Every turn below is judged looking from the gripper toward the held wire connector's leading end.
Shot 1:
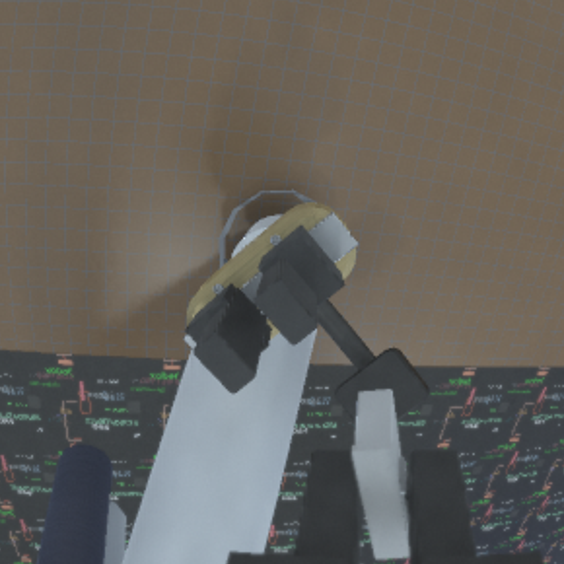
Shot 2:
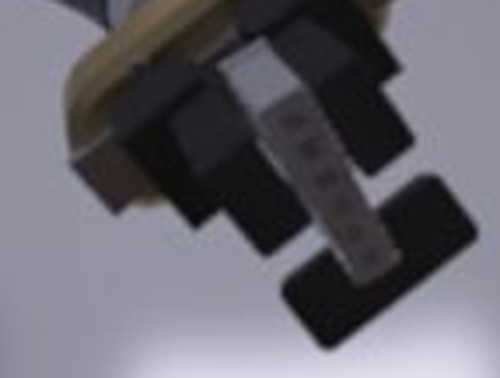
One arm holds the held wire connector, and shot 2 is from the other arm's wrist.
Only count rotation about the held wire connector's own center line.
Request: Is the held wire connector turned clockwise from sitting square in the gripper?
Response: no

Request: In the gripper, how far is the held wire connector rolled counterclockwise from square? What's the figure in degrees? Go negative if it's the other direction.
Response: 6
